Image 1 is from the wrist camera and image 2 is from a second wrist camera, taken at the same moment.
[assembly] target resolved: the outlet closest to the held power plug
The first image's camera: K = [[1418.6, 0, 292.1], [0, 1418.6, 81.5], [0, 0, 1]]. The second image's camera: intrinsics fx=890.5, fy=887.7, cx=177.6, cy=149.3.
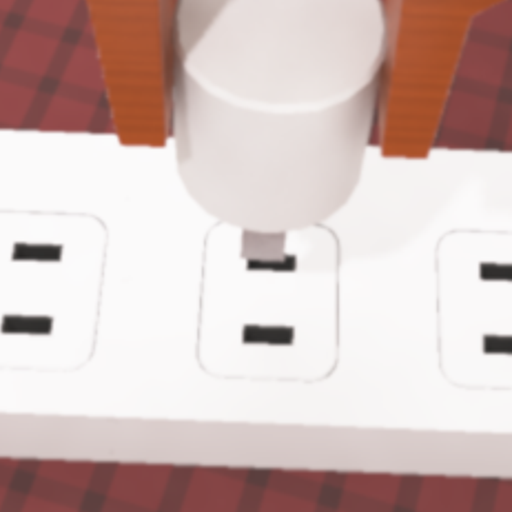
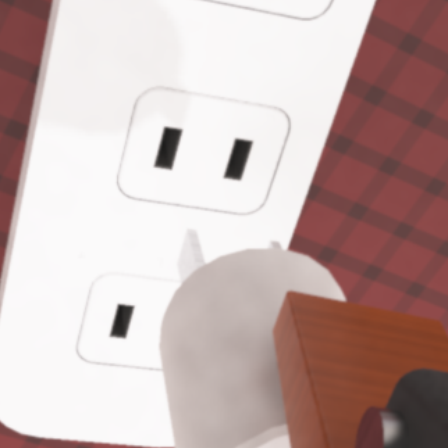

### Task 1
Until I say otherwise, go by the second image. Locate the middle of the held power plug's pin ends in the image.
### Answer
(227, 251)
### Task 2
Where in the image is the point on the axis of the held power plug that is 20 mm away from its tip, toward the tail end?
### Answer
(254, 337)
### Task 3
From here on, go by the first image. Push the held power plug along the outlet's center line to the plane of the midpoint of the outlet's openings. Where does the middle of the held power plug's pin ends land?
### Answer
(260, 297)
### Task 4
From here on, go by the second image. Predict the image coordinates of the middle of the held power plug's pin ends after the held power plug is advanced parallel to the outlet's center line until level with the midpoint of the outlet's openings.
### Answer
(201, 161)
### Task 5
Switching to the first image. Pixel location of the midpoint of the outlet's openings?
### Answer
(269, 297)
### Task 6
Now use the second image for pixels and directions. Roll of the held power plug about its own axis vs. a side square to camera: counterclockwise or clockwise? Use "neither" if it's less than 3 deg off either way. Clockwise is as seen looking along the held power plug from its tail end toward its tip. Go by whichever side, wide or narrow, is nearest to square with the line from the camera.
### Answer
Clockwise
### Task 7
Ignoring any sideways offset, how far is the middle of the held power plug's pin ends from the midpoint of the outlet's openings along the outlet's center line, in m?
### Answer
0.028 m
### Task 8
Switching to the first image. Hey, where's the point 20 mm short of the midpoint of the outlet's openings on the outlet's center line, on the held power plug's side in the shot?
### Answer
(272, 241)
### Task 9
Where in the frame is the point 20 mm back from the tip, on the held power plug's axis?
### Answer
(269, 146)
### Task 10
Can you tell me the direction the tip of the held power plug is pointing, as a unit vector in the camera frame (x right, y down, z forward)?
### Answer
[-0.06, 0.55, 0.83]
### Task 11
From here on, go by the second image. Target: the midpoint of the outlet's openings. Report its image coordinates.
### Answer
(203, 154)
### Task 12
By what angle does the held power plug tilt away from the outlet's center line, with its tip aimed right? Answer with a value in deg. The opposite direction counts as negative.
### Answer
-1
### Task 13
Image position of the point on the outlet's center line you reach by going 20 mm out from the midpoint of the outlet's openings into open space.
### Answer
(222, 215)
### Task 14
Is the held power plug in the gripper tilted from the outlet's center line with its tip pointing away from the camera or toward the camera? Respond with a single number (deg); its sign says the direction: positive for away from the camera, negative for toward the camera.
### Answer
1
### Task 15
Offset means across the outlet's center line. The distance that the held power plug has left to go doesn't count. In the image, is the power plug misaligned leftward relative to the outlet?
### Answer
Yes
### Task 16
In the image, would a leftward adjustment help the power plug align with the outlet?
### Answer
No
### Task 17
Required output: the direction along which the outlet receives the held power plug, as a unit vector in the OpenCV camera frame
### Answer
[-0.12, -0.47, 0.87]
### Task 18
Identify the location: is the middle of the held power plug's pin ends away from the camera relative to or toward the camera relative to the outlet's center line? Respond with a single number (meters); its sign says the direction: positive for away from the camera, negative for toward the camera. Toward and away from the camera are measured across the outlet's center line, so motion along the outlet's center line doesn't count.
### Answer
0.001
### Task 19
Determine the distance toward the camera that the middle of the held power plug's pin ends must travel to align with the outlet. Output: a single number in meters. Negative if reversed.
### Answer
0.001
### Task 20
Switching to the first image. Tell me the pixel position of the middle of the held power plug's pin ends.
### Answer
(263, 216)
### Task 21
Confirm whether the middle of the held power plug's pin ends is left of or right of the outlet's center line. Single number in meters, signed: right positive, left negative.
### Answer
-0.001
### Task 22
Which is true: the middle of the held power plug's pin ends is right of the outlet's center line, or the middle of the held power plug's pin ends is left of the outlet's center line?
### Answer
Left
